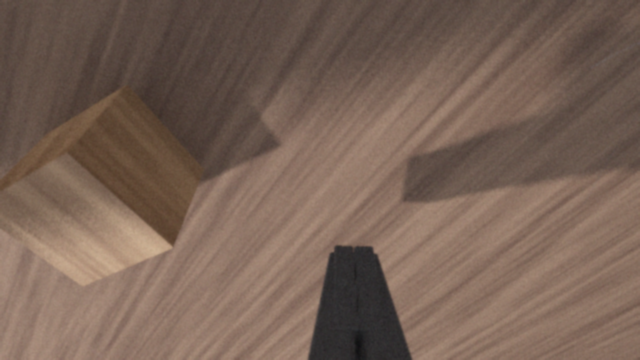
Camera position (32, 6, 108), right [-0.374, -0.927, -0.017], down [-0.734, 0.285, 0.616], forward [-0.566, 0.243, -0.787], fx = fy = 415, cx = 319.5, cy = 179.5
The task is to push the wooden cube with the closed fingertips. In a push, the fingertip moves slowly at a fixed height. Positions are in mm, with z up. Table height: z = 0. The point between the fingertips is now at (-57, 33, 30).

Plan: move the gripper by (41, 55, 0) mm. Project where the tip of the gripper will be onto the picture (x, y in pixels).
(100, 219)

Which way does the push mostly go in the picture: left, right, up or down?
left

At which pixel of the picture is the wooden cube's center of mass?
(104, 186)

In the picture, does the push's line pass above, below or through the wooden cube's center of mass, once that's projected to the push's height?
Through it

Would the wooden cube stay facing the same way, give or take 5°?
Yes

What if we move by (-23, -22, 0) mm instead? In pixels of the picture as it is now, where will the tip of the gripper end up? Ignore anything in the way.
(444, 295)
